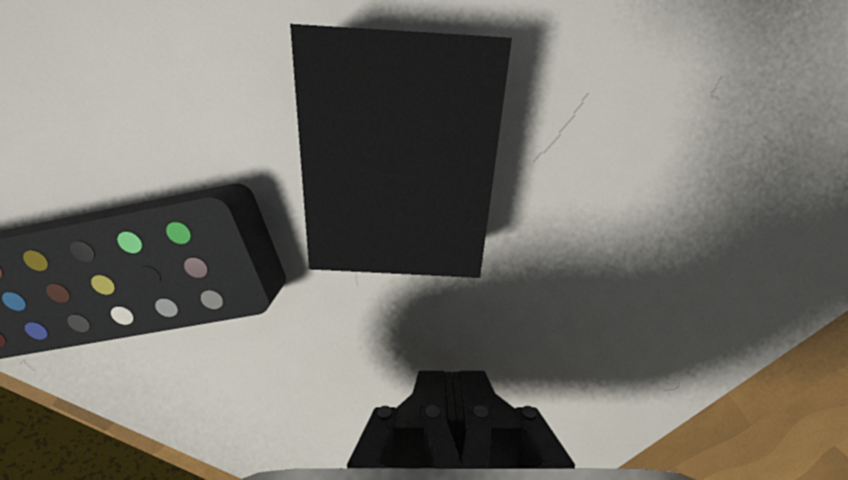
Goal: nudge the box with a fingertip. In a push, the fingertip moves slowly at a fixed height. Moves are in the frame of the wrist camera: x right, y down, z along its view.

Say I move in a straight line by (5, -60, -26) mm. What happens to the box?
It slides, and turns counterclockwise by about 10° (seen from above).

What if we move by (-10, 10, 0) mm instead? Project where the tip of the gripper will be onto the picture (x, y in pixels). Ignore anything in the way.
(424, 417)

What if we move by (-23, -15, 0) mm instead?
(391, 351)
